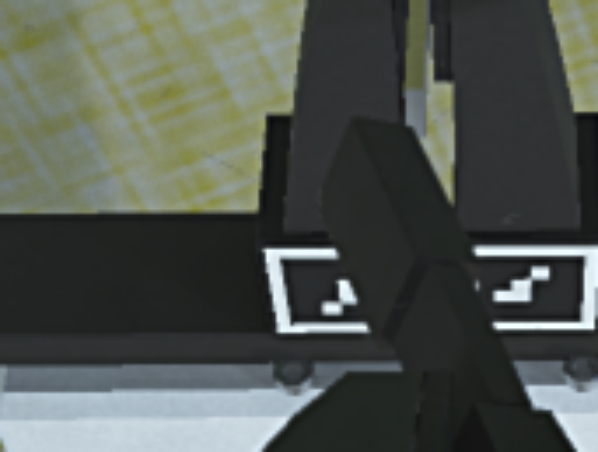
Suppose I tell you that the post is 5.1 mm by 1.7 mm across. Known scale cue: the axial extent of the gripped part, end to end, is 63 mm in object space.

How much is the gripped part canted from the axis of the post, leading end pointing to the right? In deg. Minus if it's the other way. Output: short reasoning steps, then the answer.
Leading end at (363, 164)
30 mm back along its center line: (471, 400)
If it were straight, that would be at (343, 408)
The difference has a component of 127.5 px to the right
At about 13.82 px/mm, that's 127.5 / 13.82 = 9.2 mm
Its rear end leans asin(9.2 / 30) = 18° that way, so its leading end points to the left
Answer: -18
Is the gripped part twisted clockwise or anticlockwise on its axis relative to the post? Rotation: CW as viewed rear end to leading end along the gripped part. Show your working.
Across its leading end, its midline runs from (331, 158) to (394, 169)
Matched to the post, that would run from (329, 170) to (396, 157)
So it's rolled about 24° clockwise
Answer: clockwise
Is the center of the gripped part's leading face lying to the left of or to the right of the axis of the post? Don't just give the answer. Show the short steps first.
Leading end at (363, 164), post at (415, 114)
Gap along the axis ≈ 7.3 mm
Pushed straight on, it lands at (367, 114)
Its miss has a component of 47.6 px to the left
Scale that way ≈ 11.51 px/mm
Offset = 47.6 / 11.51 = 4.1 mm
Answer: left
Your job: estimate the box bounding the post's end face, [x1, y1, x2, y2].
[404, 89, 425, 138]
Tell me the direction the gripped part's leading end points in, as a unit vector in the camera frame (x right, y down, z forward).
[-0.35, -0.65, 0.68]
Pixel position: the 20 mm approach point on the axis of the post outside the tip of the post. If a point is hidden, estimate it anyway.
(408, 257)
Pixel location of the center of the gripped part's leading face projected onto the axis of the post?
(412, 163)
